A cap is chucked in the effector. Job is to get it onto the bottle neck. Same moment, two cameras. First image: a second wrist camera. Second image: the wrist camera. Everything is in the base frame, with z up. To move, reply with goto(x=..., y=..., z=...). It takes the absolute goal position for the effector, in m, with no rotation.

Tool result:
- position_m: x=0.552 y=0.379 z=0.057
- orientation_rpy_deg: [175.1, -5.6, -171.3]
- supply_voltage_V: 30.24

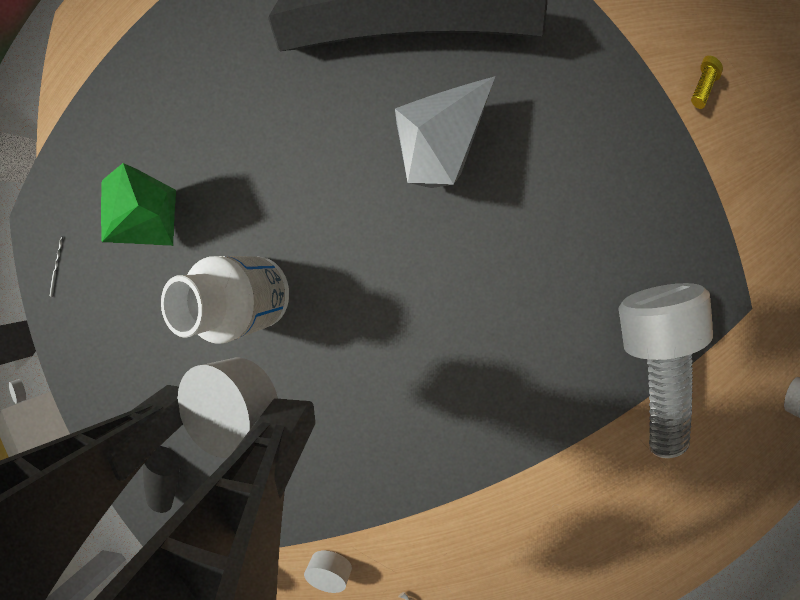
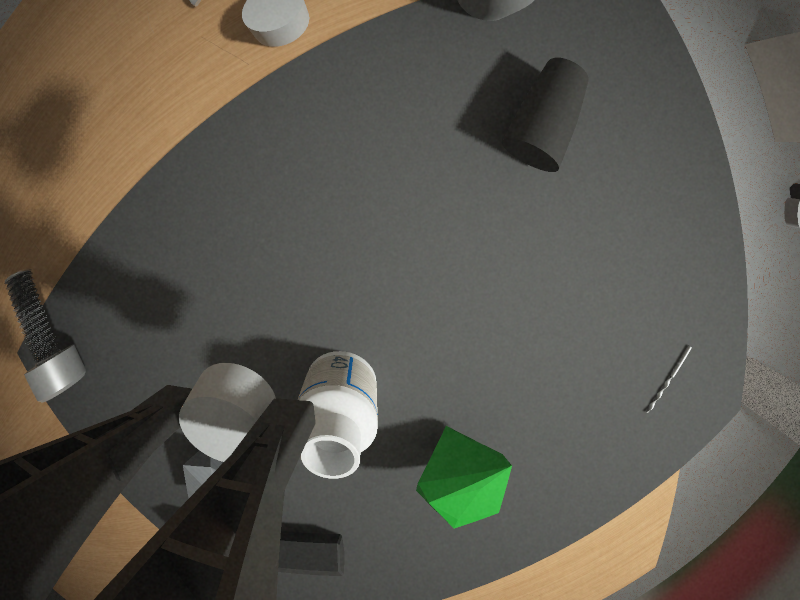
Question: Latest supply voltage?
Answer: 30.24 V
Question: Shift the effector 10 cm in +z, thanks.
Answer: goto(x=0.552, y=0.379, z=0.157)
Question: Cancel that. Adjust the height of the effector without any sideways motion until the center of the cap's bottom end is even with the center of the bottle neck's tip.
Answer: goto(x=0.552, y=0.379, z=0.053)
